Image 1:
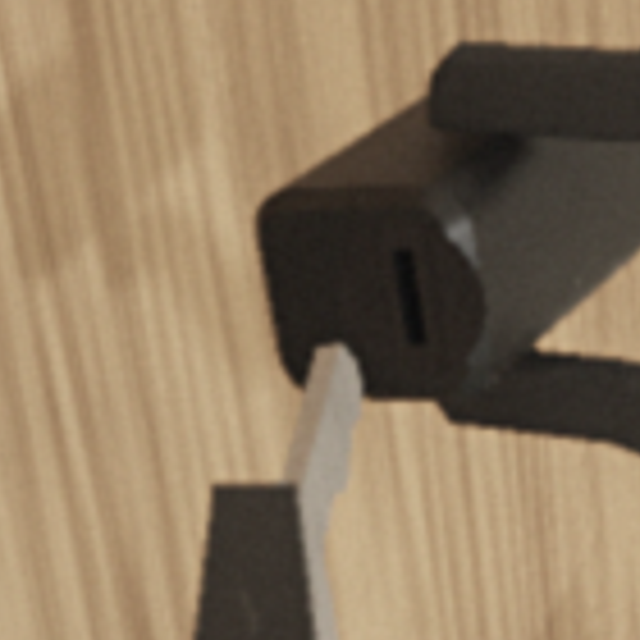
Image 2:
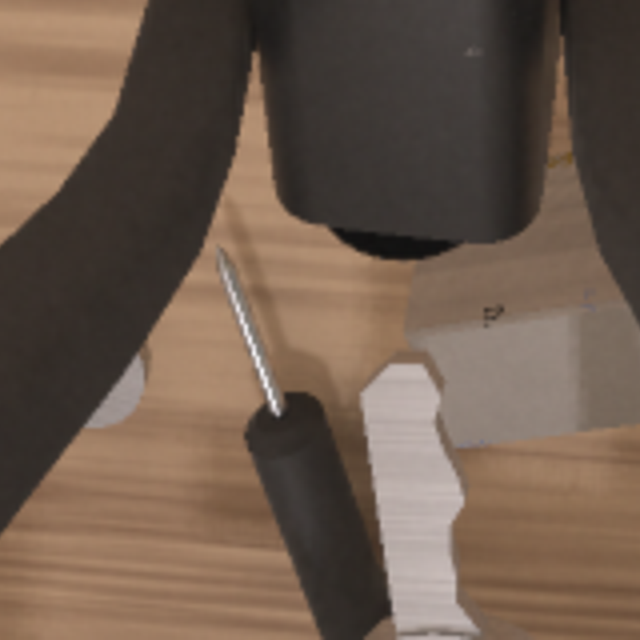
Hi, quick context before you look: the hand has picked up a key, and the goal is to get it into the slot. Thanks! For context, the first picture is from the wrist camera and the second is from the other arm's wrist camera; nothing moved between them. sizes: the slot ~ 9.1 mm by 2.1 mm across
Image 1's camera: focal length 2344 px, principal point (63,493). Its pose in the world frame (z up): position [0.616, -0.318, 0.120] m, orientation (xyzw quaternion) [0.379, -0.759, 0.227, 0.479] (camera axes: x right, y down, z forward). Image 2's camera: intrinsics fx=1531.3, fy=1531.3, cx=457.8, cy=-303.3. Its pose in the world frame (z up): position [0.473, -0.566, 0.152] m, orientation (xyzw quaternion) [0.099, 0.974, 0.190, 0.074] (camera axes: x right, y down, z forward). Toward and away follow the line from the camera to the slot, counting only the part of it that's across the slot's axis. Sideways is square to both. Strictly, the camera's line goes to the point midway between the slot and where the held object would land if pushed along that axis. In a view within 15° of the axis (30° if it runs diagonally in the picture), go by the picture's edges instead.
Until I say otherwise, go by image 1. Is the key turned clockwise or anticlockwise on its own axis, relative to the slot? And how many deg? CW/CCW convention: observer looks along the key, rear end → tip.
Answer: 1° anticlockwise

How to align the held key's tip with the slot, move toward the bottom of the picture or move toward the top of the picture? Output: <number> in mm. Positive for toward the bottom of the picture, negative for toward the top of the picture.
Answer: -1.9

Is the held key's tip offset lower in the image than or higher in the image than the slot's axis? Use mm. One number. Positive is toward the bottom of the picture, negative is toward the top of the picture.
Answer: 1.9

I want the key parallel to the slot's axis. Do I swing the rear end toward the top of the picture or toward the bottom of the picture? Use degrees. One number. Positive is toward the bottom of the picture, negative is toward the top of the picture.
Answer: -18

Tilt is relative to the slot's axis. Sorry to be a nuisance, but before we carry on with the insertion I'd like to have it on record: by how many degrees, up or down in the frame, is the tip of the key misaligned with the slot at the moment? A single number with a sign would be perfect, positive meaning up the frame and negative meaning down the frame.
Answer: +18°

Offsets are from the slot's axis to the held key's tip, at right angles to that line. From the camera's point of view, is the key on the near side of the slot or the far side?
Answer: The near side.

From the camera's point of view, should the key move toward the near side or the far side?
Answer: Toward the far side.

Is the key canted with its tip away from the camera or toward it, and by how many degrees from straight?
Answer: Tip away from the camera, 11°

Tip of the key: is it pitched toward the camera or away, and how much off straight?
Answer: Away, 11°
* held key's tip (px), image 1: (346,375)
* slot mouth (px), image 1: (409,297)
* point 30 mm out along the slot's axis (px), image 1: (242,427)
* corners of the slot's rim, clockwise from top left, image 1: (391,249), (412,249), (428,345), (406,344)
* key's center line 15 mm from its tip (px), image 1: (322,469)
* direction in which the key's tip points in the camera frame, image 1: [0.23, -0.53, 0.81]
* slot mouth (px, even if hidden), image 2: (407,180)
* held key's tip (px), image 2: (410,356)
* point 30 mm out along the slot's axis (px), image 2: (419,403)
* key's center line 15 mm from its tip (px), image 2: (431,509)
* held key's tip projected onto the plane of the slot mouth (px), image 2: (401,214)
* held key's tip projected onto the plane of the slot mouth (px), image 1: (442,299)
